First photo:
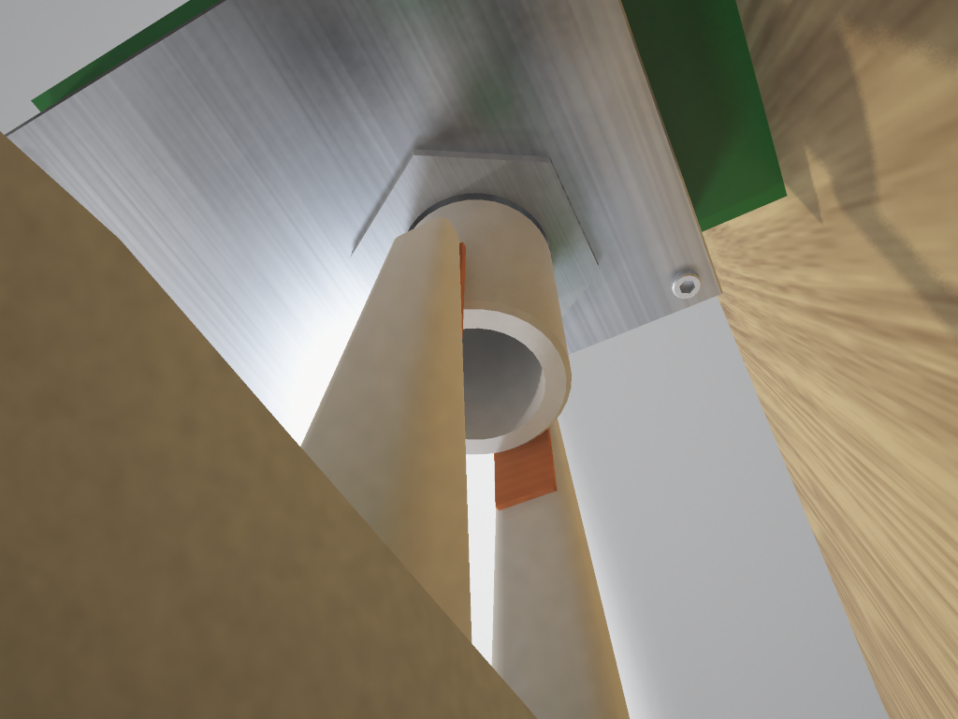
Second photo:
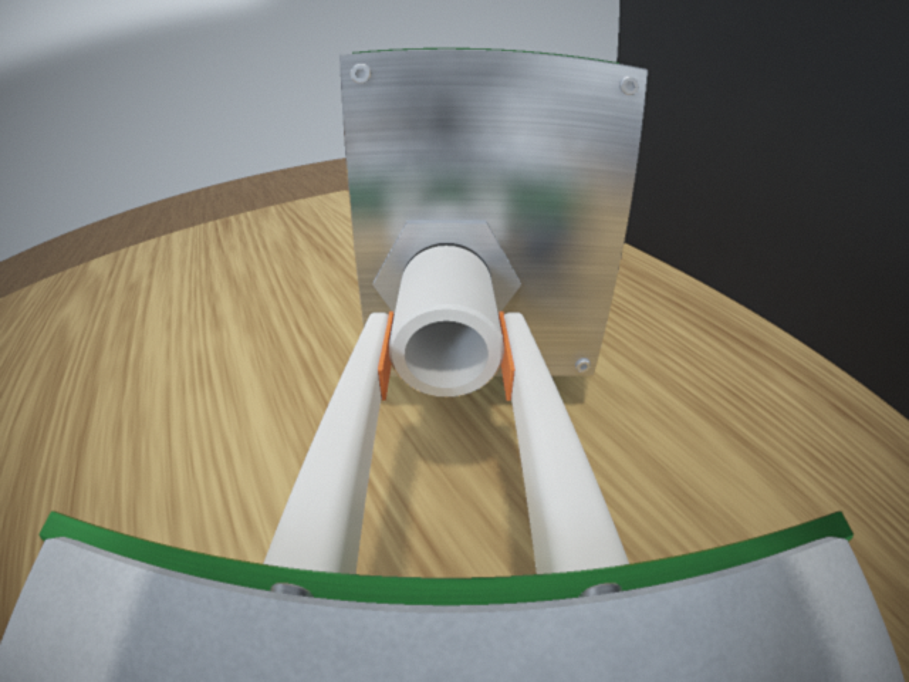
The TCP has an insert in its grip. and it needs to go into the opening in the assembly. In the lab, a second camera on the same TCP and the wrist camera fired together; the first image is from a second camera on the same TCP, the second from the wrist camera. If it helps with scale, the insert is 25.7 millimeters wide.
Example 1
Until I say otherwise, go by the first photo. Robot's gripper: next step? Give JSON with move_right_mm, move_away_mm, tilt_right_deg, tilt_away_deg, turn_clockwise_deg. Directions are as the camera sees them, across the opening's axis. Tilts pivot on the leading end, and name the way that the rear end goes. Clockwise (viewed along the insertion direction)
{"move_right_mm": 0.0, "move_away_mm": -0.1, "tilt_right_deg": 0, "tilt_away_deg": 0, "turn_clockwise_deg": 0}
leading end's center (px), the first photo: (476, 271)
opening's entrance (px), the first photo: (475, 265)
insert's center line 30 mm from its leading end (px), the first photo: (475, 378)
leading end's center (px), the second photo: (446, 288)
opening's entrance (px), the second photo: (446, 284)
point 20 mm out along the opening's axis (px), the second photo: (446, 321)
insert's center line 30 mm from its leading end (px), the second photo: (446, 351)
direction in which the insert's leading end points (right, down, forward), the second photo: [0.00, -0.58, 0.81]
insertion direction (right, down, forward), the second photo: [0.00, -0.58, 0.81]
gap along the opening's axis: 2 mm
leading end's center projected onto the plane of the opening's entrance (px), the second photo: (446, 284)
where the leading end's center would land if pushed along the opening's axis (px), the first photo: (476, 265)
